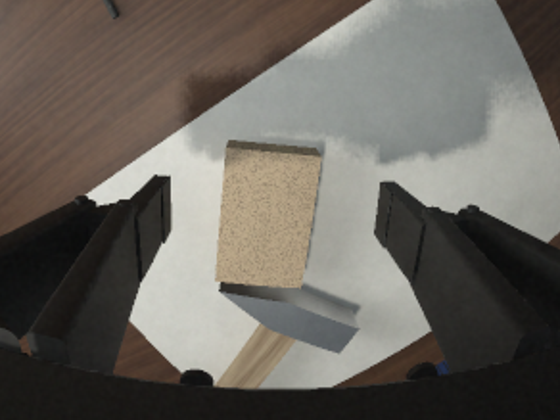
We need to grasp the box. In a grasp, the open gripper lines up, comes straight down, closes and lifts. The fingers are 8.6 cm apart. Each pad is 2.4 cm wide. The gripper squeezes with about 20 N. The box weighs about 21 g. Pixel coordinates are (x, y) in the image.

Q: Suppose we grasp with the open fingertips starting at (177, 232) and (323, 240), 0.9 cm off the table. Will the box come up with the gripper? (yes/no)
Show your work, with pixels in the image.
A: Way in: clear.
The fingers overlap it by 1.1 cm from their tips.
Width at the pads: 5.1 cm
Once gripped, the pads press on it head-on.
Weight: about 21 g
Center of mass: (265, 216), 1.5 cm horizontally from the middle of where it's gripped
The pads can hold that.
Answer: yes
